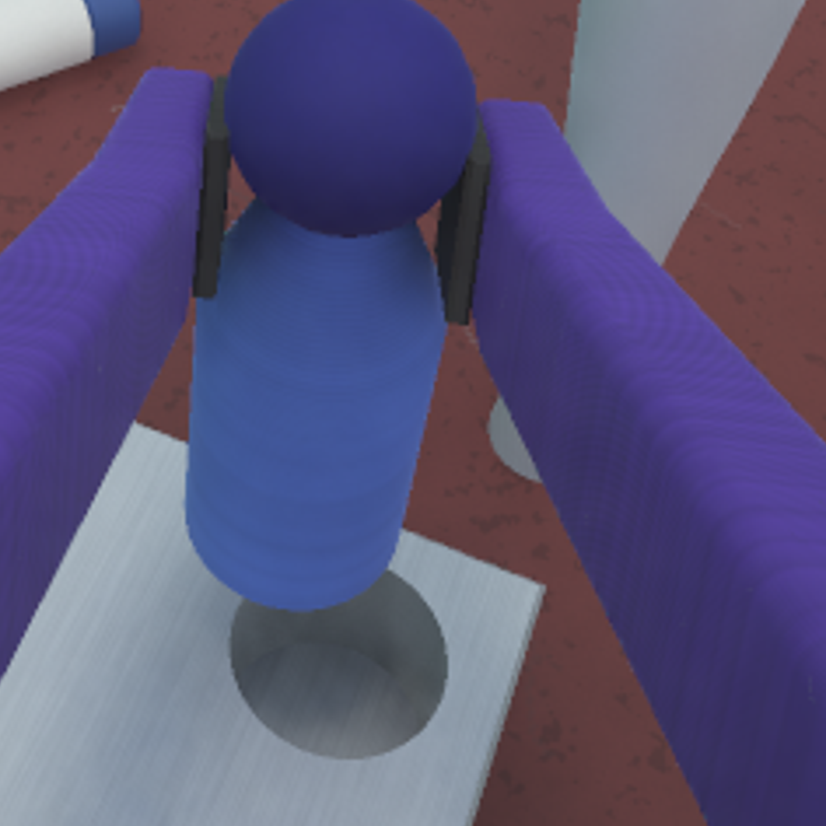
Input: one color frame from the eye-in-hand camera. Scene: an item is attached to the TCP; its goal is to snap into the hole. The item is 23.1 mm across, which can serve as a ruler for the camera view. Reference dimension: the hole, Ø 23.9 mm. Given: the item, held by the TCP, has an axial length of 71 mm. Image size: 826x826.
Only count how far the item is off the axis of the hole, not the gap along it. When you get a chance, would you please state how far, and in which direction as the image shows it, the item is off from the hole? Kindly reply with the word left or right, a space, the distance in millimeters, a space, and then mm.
left 7.5 mm
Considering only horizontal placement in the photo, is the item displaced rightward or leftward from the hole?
It's displaced leftward.
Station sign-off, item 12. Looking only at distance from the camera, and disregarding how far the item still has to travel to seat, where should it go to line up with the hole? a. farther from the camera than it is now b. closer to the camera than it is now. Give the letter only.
b
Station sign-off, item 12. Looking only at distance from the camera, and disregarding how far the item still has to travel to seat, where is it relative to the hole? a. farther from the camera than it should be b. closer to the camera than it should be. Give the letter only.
a
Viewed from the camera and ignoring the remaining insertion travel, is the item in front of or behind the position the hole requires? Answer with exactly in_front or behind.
behind
